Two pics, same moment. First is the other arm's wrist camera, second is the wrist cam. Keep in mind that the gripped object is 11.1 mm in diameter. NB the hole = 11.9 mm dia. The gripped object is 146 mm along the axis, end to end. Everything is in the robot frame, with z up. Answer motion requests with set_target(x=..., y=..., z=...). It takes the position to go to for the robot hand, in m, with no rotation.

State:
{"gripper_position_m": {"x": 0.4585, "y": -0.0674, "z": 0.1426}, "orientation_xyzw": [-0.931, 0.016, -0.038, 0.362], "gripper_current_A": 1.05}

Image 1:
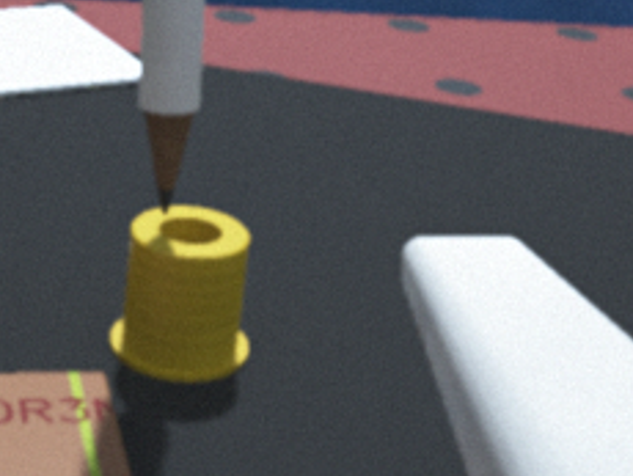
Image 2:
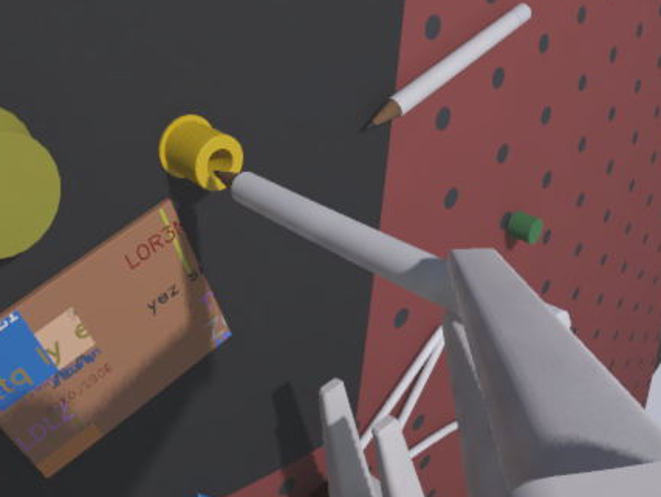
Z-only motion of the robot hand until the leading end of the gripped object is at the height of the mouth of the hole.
set_target(x=0.4585, y=-0.0674, z=0.1395)

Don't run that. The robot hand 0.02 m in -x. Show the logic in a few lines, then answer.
Now at {"x": 0.4585, "y": -0.0674, "z": 0.1426}
Move by {"x": -0.0200, "y": 0.0000, "z": 0.0000}
x: 0.4585 - 0.0200 = 0.4385
y: -0.0674 + 0.0000 = -0.0674
z: 0.1426 + 0.0000 = 0.1426
Answer: set_target(x=0.4385, y=-0.0674, z=0.1426)

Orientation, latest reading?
[-0.931, 0.016, -0.038, 0.362]
